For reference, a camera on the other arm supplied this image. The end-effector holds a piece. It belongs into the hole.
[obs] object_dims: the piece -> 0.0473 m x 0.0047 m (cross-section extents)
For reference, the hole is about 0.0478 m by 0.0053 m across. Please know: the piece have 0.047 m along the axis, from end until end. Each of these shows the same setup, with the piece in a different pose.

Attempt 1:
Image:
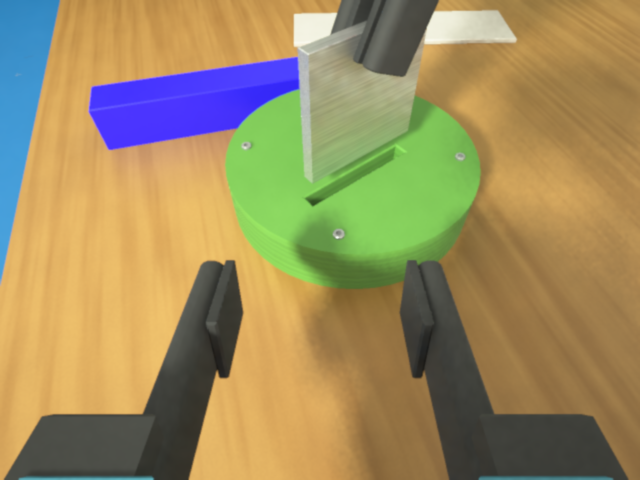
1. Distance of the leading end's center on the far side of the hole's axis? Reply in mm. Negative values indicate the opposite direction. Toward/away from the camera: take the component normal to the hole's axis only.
0.0
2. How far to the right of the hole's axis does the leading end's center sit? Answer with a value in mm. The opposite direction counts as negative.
0.0
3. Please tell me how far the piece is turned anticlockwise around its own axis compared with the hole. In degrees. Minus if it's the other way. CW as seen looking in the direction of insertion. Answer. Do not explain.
0
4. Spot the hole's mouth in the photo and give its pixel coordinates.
(357, 173)
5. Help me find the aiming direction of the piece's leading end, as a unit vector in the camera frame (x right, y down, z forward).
[0.00, 0.62, 0.78]

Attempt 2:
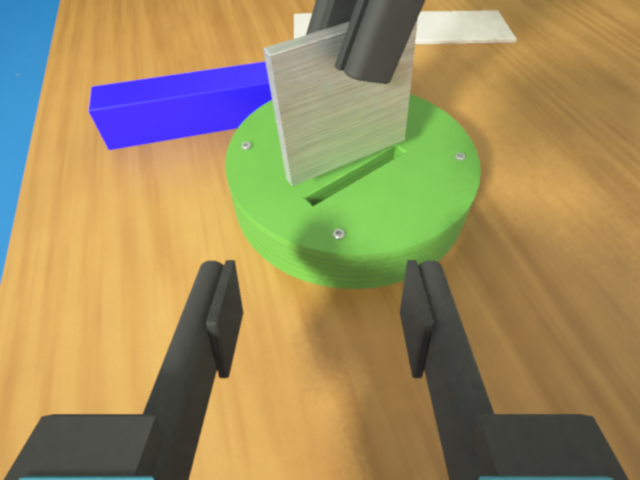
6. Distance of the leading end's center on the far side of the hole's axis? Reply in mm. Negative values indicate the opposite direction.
-5.2
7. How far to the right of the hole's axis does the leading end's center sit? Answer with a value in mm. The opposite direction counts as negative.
-4.0
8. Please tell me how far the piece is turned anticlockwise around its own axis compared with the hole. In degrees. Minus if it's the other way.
-10
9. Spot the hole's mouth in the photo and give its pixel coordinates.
(357, 173)
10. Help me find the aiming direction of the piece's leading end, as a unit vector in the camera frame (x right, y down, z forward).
[0.06, 0.63, 0.77]

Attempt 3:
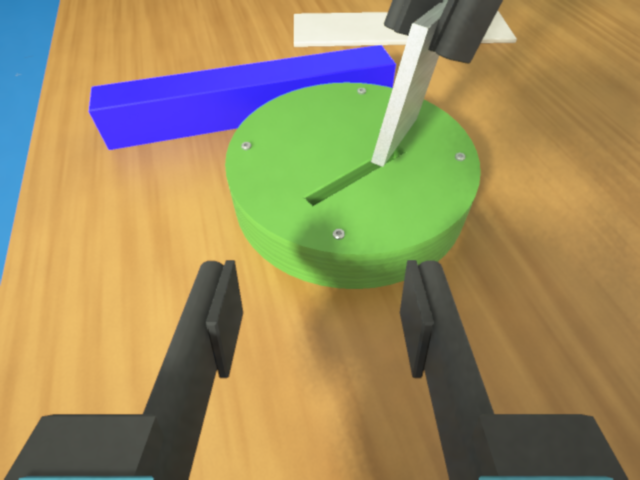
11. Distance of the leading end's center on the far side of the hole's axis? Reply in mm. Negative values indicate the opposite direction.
15.1
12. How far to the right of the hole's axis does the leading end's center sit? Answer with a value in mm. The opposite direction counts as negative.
13.6
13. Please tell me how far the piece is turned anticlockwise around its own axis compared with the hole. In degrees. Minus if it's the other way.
26
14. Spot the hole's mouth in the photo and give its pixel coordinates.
(357, 173)
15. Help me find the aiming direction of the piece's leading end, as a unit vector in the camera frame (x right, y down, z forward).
[-0.18, 0.72, 0.67]

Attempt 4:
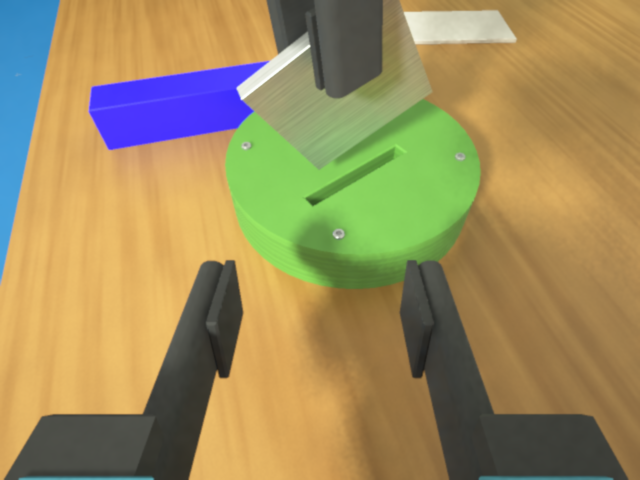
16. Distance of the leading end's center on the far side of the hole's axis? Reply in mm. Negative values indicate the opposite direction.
0.8
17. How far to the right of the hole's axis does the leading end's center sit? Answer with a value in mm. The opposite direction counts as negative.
3.6
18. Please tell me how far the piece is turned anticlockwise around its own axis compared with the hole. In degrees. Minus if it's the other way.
-18
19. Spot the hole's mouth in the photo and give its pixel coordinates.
(357, 173)
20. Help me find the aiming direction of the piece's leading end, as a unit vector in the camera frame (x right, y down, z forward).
[0.42, 0.27, 0.86]

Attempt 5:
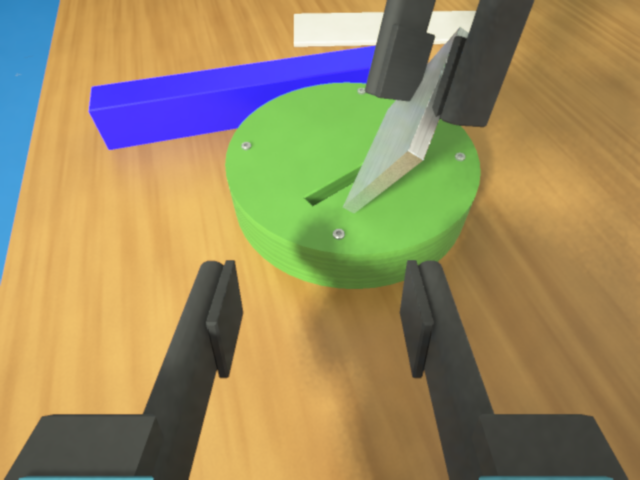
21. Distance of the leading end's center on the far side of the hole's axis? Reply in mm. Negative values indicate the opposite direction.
-0.1
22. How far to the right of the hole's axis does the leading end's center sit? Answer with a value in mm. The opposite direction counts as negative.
5.0
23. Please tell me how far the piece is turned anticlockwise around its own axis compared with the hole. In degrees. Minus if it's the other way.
31
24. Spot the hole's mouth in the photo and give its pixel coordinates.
(357, 173)
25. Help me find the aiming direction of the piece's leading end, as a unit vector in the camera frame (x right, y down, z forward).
[-0.32, 0.24, 0.92]

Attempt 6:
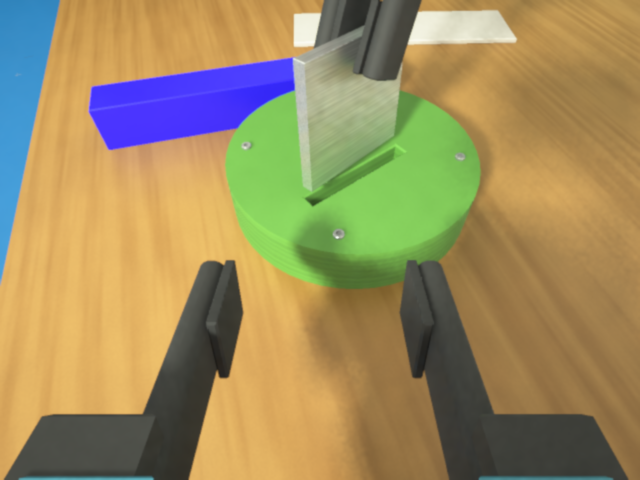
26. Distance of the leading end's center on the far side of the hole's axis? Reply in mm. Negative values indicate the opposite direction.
1.9
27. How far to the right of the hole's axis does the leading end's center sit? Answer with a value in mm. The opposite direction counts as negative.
-2.7
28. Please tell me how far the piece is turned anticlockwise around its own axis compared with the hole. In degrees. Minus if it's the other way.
7
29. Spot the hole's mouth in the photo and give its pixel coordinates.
(357, 173)
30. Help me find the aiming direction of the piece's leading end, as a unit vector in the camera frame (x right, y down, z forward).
[0.02, 0.67, 0.74]

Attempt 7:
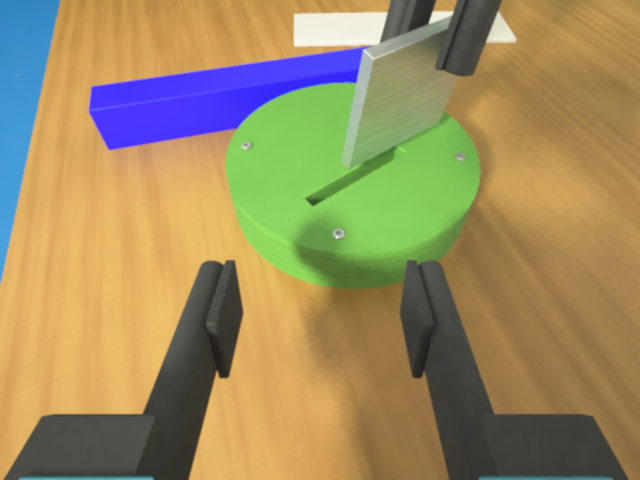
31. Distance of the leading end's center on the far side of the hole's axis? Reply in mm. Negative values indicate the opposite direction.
11.6
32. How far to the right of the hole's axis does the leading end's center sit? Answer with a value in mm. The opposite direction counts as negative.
12.2
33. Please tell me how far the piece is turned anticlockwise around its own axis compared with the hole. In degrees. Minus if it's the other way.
-2
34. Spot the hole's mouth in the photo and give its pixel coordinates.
(357, 173)
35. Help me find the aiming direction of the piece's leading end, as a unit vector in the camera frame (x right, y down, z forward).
[-0.10, 0.51, 0.86]

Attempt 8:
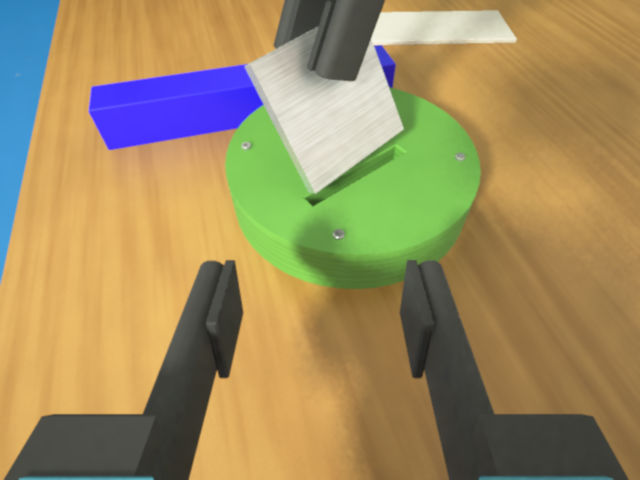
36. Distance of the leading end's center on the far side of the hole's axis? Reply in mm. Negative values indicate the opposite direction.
-0.2
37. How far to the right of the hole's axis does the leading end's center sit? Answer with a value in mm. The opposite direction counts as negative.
0.1
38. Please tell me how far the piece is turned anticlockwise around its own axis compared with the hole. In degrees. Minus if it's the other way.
3
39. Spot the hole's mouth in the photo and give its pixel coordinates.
(357, 173)
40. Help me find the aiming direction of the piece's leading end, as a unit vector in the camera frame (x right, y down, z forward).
[0.41, 0.80, 0.45]
